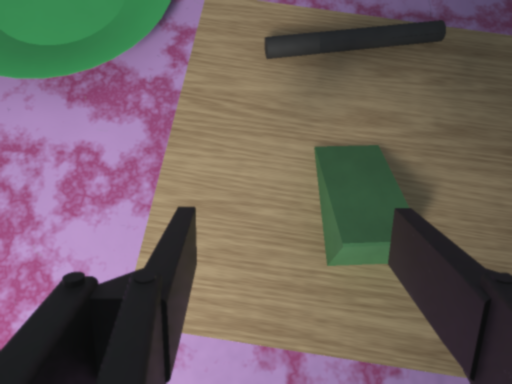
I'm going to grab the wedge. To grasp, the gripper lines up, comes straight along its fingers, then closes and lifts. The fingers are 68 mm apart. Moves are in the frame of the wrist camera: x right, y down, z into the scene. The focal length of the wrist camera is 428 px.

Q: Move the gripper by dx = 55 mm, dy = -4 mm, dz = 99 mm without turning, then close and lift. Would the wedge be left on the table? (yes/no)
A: no

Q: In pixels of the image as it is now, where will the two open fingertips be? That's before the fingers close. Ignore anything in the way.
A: (314, 211) and (431, 212)

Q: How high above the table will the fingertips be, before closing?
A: 36 mm
